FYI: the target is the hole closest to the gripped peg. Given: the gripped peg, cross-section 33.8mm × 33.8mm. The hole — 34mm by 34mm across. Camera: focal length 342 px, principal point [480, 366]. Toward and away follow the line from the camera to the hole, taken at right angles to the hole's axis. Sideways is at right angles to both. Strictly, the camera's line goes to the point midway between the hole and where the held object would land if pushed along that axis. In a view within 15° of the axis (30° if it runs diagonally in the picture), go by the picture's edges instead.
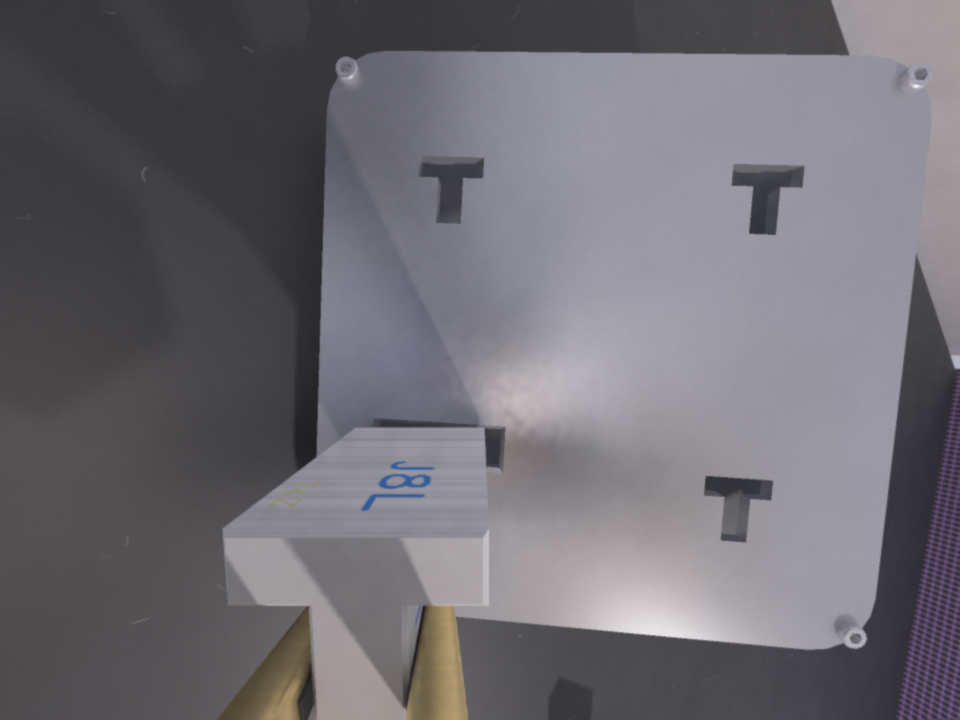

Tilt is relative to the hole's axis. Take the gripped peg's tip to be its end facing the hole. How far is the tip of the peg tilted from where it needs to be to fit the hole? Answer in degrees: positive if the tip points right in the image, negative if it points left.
-4°
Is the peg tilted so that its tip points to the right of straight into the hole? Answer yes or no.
no
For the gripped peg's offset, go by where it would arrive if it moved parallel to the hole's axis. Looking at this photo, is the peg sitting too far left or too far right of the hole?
It's sitting too far left.
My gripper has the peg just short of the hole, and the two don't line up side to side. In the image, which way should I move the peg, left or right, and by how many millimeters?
Right, 3.3 mm
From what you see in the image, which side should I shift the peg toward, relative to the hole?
The right
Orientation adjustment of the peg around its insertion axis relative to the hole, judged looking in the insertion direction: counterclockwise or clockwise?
clockwise
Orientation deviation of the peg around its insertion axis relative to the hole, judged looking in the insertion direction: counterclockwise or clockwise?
counterclockwise
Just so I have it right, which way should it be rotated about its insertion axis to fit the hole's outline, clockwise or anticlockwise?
Clockwise
